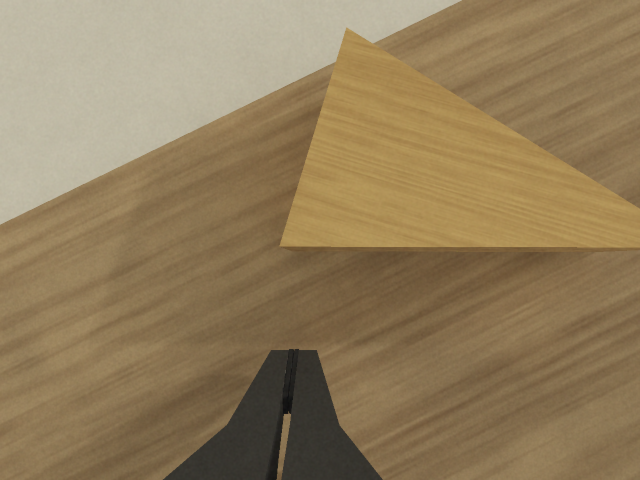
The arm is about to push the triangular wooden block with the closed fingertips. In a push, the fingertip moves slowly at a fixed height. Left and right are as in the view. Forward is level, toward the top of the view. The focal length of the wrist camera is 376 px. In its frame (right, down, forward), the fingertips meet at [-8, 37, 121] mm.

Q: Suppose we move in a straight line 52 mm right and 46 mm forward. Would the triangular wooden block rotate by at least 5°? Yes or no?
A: Yes
